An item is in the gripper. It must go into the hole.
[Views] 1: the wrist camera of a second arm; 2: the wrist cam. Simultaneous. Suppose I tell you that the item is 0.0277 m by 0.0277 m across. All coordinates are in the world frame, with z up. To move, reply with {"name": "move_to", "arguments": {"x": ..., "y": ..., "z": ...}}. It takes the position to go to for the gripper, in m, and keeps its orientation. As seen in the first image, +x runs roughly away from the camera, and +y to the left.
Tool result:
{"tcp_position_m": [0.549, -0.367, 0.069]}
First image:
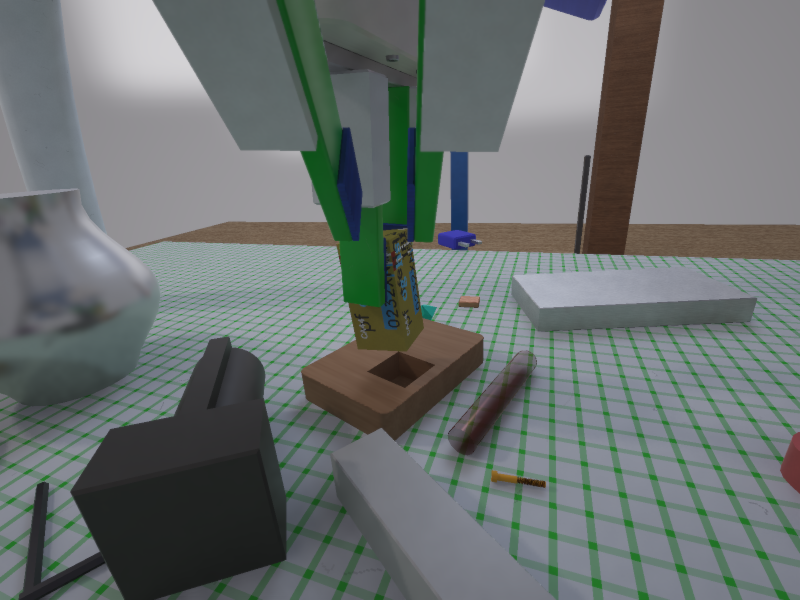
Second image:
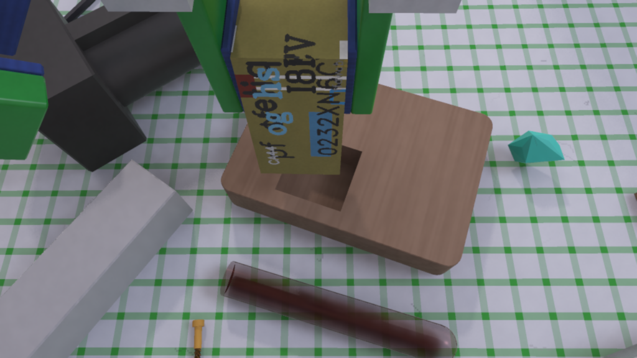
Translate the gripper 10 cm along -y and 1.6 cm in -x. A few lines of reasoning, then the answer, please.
Now at [0.549, -0.367, 0.069]
Move by [-0.016, -0.100, 0.000]
x: 0.549 - 0.016 = 0.533
y: -0.367 - 0.100 = -0.467
z: 0.069 + 0.000 = 0.069
Answer: {"name": "move_to", "arguments": {"x": 0.533, "y": -0.467, "z": 0.069}}
